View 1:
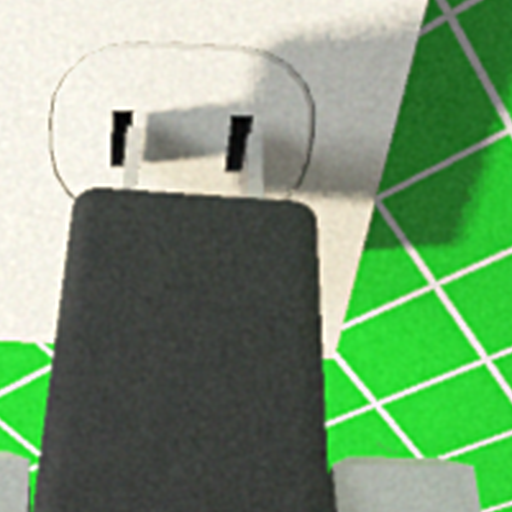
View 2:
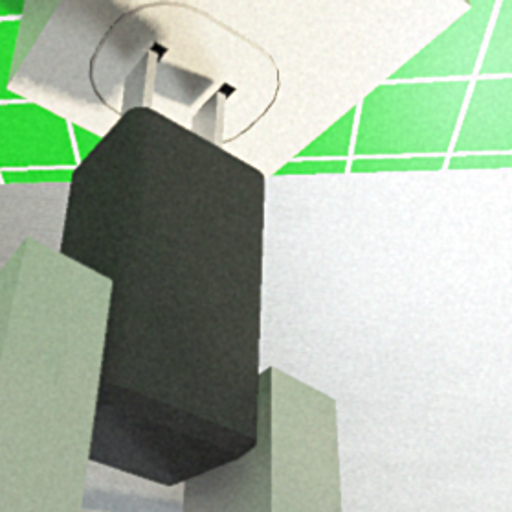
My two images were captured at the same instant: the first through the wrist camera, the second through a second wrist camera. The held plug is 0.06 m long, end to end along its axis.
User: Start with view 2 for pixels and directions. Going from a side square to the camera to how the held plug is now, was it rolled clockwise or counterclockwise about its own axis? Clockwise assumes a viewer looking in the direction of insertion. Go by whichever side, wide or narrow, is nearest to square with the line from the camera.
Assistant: clockwise

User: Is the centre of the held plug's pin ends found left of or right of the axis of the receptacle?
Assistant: left

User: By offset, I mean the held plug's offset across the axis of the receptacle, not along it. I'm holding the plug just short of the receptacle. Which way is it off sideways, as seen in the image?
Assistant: Left.
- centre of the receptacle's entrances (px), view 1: [179, 142]
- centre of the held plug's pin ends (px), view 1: [192, 154]
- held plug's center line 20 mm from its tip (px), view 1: [186, 283]
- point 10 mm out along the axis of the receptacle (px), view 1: [176, 202]
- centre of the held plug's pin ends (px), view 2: [175, 85]
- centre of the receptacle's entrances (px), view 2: [183, 81]
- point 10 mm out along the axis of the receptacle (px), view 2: [178, 131]
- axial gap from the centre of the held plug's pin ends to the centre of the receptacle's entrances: 2 mm
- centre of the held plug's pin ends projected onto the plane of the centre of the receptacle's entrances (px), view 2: [176, 76]
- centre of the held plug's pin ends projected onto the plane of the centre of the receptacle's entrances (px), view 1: [192, 144]
